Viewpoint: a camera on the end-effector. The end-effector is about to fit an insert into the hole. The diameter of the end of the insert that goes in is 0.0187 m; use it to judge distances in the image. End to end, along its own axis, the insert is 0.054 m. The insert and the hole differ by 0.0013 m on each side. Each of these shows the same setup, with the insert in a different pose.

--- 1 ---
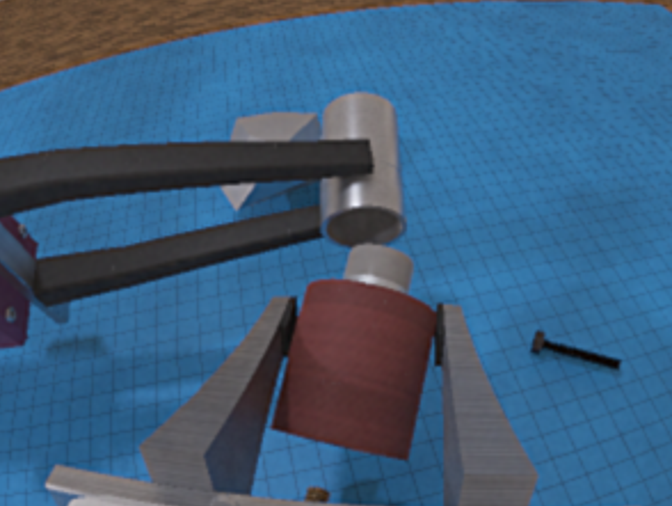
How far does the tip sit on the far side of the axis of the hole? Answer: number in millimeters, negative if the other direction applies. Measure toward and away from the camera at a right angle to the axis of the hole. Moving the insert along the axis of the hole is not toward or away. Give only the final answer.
5
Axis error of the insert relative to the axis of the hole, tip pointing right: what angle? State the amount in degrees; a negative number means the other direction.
16
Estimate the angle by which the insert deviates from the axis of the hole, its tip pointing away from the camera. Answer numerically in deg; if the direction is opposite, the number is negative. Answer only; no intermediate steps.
-7
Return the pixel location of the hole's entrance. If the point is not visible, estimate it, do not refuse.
(364, 229)

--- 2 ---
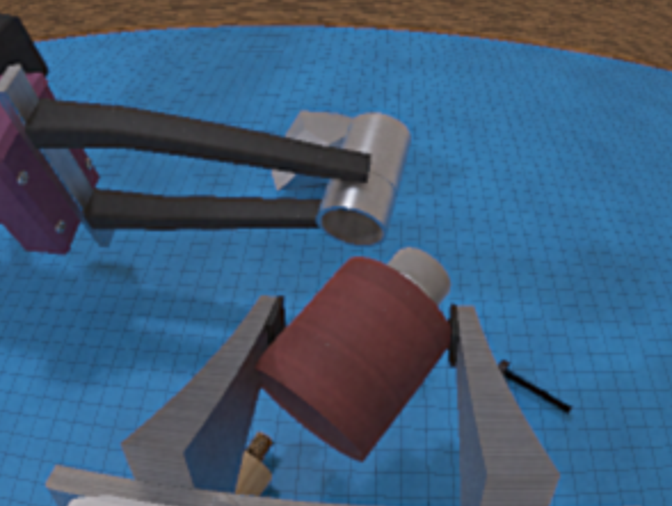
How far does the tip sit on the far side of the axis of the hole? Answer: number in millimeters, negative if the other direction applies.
-19
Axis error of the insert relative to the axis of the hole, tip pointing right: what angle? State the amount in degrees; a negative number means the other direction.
24
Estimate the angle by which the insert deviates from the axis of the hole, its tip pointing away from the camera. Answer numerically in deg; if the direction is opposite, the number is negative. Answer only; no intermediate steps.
0
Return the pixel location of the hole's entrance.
(351, 227)

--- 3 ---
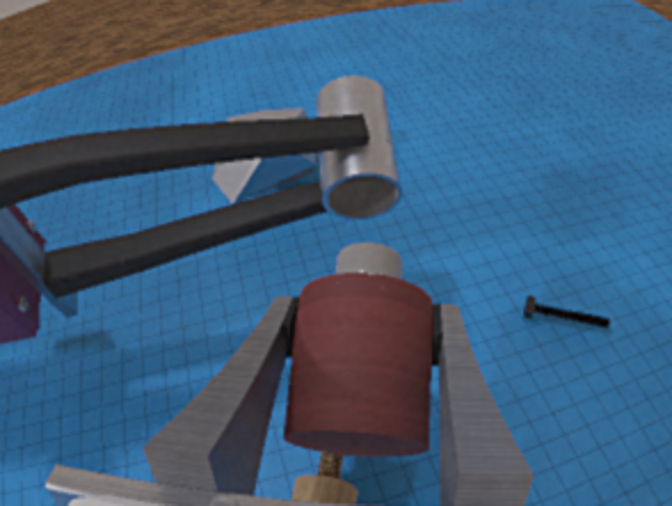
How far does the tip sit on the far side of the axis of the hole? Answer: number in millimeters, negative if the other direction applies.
2
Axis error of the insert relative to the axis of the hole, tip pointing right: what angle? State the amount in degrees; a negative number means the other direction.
11
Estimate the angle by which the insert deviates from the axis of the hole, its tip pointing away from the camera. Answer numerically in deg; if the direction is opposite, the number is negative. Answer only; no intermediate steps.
0
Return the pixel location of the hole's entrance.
(362, 197)

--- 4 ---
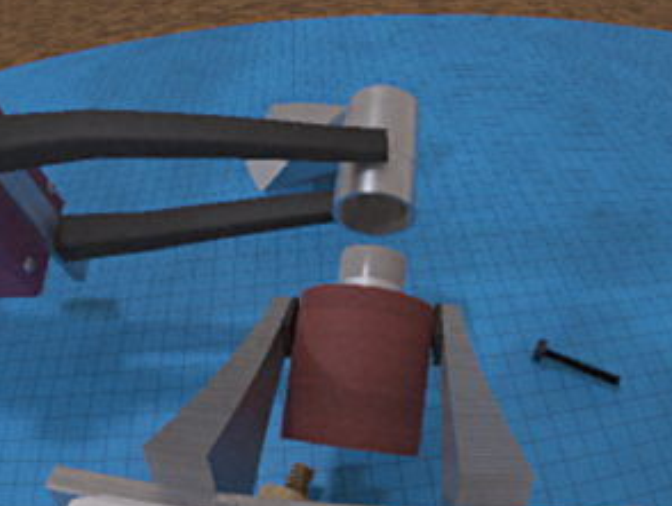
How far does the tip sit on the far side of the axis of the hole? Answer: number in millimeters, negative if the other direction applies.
2
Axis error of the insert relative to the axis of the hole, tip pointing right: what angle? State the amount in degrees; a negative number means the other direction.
3
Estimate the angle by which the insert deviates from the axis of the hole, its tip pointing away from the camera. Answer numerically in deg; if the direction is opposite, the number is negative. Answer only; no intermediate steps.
-9
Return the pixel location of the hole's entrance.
(374, 215)

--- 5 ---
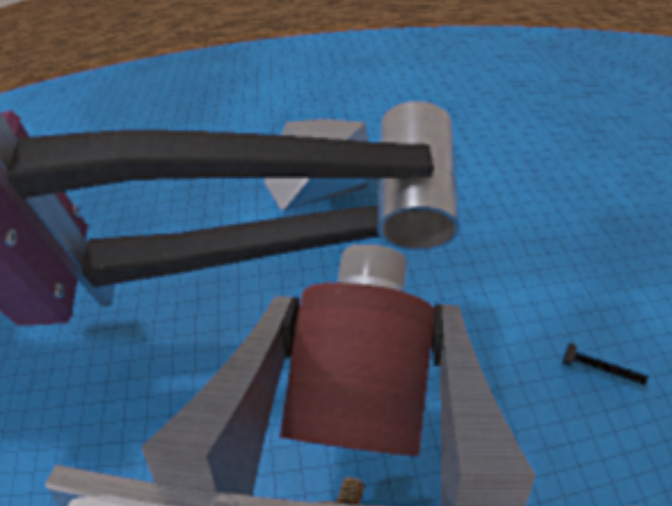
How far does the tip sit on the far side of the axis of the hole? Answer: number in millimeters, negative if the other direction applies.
-2
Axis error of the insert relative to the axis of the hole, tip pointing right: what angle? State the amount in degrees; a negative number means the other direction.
7
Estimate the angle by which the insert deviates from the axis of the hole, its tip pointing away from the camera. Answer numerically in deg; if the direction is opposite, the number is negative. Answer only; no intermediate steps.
-9
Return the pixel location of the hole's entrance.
(418, 230)

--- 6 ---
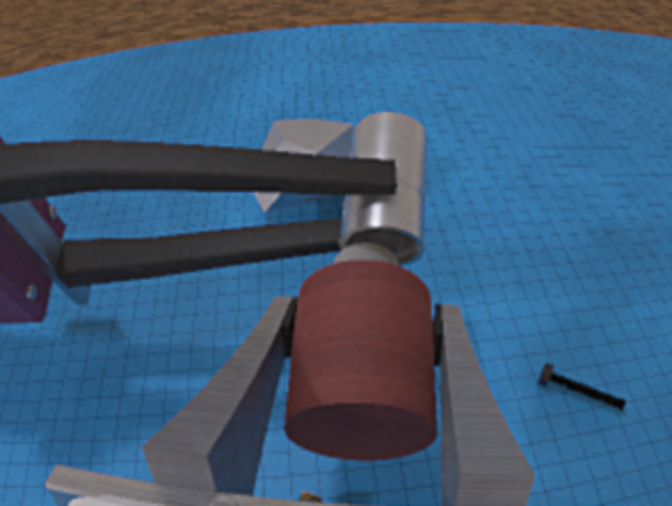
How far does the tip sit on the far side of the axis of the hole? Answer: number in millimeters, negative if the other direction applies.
6
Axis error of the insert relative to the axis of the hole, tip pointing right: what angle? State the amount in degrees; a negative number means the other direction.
-2
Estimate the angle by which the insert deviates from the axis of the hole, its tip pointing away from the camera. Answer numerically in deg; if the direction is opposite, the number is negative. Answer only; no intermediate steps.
12
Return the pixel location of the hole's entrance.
(381, 248)

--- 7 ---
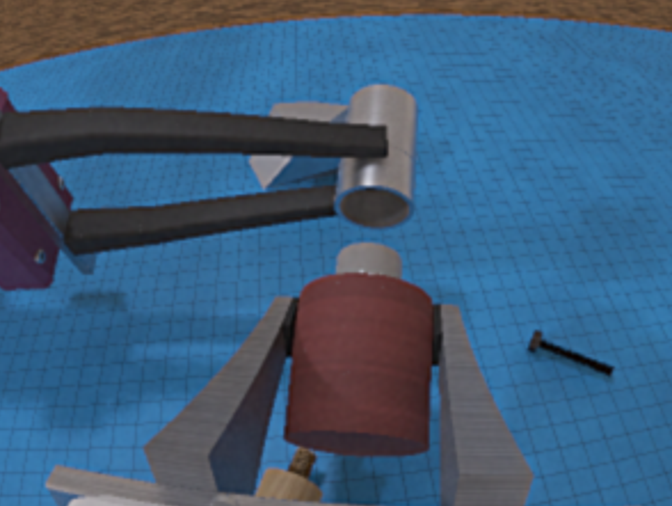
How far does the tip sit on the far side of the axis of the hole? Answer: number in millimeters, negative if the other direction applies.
0
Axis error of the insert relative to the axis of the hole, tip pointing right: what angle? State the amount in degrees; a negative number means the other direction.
0
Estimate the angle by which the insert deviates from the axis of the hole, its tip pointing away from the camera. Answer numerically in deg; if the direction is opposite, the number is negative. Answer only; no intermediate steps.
0
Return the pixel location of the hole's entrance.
(374, 208)

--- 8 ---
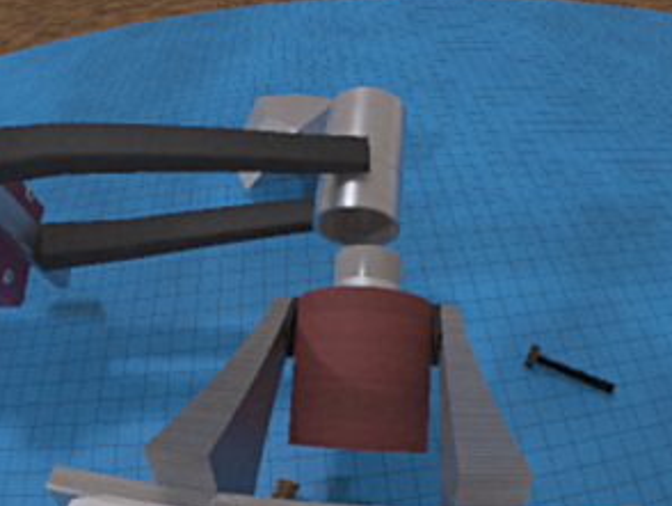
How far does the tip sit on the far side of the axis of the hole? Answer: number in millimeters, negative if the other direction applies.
6
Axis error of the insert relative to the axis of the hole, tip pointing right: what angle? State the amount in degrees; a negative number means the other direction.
-1
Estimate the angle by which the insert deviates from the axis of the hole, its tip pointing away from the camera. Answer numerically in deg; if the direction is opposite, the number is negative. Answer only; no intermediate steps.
-7
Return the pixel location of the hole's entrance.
(356, 228)
